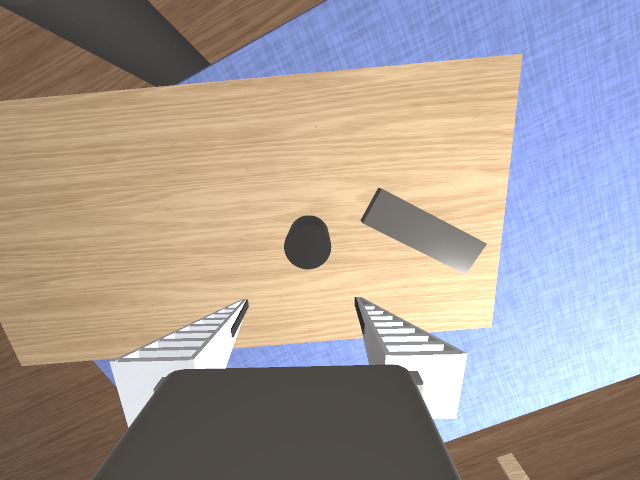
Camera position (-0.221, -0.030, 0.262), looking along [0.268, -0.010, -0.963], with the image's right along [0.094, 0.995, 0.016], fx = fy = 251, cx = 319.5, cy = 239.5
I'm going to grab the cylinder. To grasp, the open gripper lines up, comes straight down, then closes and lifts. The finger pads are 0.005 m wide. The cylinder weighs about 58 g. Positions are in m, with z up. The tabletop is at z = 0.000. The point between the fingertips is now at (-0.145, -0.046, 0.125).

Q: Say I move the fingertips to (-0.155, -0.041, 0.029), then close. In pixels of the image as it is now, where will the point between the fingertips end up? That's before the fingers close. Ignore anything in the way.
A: (311, 242)

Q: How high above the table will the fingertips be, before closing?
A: 0.029 m

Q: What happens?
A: It's held firmly, and lifts cleanly.

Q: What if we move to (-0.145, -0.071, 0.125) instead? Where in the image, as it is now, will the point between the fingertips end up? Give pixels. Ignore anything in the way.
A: (260, 305)

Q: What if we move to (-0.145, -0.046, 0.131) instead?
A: (301, 306)

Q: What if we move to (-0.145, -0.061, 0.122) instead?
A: (276, 300)

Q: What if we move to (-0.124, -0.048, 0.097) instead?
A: (304, 308)

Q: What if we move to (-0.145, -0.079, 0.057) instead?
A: (267, 265)

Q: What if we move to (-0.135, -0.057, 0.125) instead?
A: (285, 317)

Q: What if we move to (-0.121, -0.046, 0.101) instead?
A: (307, 315)

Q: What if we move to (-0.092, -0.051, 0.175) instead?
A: (297, 457)
